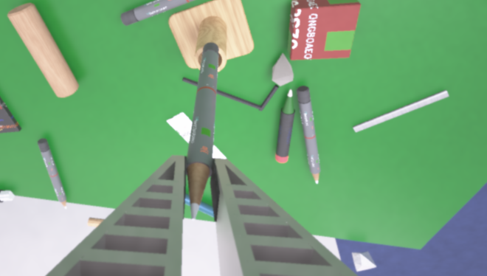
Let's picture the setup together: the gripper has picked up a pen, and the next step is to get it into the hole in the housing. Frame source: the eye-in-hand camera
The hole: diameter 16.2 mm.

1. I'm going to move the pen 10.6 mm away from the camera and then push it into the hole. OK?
No. Tilt the pen's tail end 3° away from the camera, pivoting on its leading end. Then make that move, and slide it straight in.
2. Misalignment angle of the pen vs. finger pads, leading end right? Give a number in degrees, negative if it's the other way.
4
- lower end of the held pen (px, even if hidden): (211, 49)
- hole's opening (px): (210, 60)
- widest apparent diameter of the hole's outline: 24 px
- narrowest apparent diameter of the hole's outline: 21 px
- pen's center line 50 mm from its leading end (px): (206, 91)
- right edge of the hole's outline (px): (222, 61)
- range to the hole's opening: 22.1 cm
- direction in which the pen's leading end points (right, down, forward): [0.13, -0.57, 0.82]
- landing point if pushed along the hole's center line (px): (211, 45)
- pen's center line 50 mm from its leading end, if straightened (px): (206, 95)
